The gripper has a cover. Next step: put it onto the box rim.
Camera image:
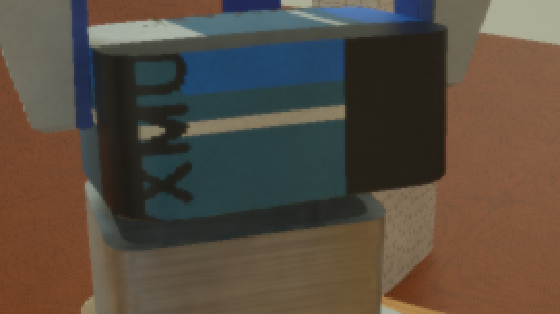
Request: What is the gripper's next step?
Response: Tilt the cover's back end 5° toward the viewer, pivoting on its bottom. Twist it 3° clockwise, as seen from its back end. Move the cover 4.4 mm to the left and 4.2 mm away from the viewer. Then push it straight on.
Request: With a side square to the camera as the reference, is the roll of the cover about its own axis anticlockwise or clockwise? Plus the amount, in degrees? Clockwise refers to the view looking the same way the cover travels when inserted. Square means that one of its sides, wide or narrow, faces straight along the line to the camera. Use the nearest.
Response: 19° anticlockwise
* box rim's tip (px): (229, 195)
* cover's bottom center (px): (258, 169)
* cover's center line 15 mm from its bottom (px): (254, 69)
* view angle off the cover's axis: 75°
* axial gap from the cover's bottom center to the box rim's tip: 6.0 mm
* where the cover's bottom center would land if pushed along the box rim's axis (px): (258, 205)
